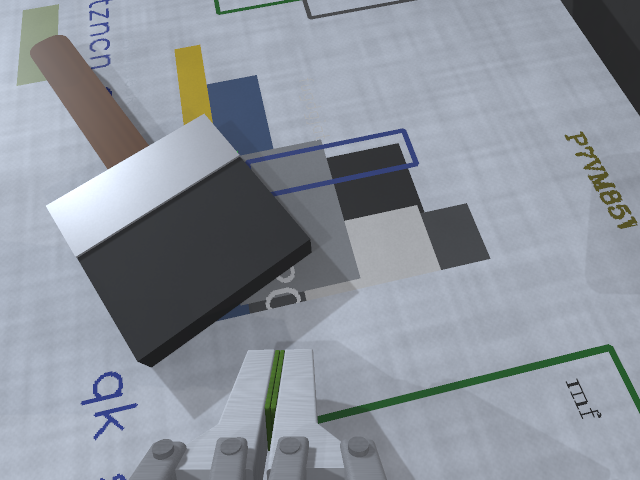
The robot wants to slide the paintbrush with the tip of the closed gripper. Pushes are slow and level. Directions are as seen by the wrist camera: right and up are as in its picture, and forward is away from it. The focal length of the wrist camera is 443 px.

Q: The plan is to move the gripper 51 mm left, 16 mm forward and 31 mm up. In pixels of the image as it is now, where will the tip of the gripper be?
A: (141, 268)

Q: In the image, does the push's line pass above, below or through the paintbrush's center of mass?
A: Below it

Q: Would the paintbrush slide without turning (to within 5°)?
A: No.

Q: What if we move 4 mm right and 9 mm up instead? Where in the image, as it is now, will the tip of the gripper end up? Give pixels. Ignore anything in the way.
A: (292, 340)
